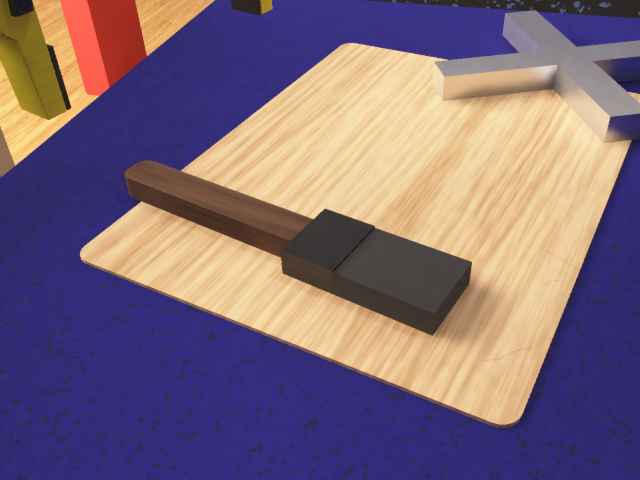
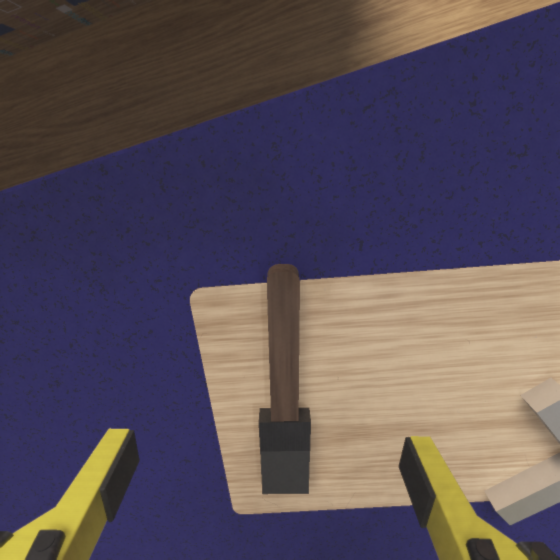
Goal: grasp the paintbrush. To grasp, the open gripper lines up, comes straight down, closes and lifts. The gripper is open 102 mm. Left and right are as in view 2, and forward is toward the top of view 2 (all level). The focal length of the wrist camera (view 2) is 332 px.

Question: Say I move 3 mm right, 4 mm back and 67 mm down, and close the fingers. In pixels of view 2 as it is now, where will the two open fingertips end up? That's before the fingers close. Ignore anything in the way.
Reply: (190, 351) and (367, 356)

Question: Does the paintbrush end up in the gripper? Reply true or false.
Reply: false
